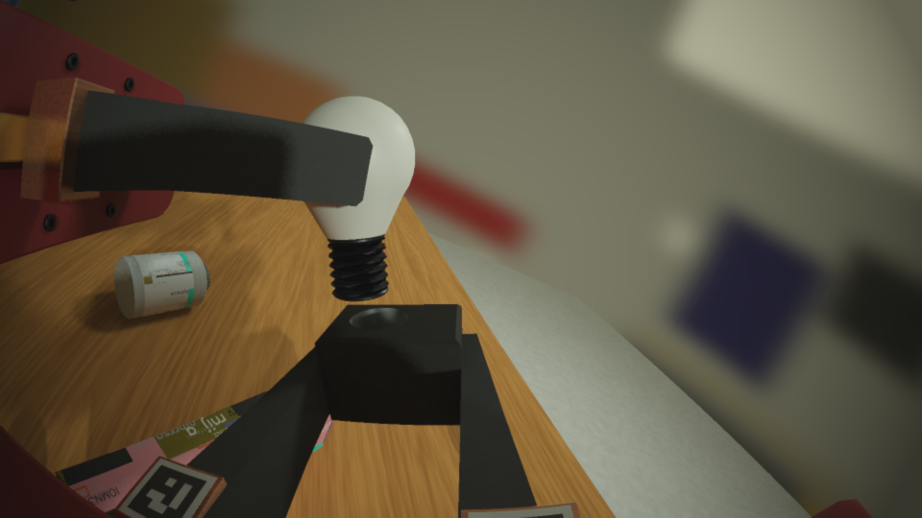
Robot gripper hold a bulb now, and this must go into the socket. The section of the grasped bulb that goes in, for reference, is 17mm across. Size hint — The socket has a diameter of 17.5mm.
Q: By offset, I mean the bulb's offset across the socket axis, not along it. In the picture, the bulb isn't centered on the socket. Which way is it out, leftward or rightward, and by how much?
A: Leftward, 4.6 mm
